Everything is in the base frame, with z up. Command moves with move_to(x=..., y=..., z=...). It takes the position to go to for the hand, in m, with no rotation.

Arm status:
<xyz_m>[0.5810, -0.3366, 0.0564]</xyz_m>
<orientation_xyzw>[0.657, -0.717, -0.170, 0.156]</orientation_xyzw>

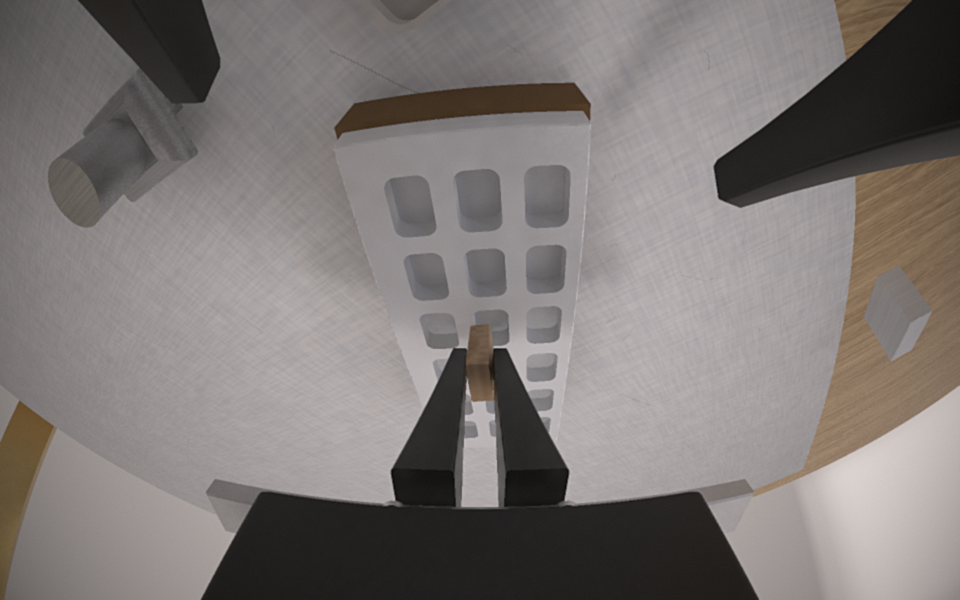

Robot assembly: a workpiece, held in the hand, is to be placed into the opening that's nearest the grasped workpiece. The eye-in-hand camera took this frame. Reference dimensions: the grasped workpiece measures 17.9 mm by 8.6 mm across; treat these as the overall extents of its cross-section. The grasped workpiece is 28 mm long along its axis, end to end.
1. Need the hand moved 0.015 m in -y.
move_to(x=0.5810, y=-0.3516, z=0.0564)
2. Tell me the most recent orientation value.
[0.657, -0.717, -0.170, 0.156]
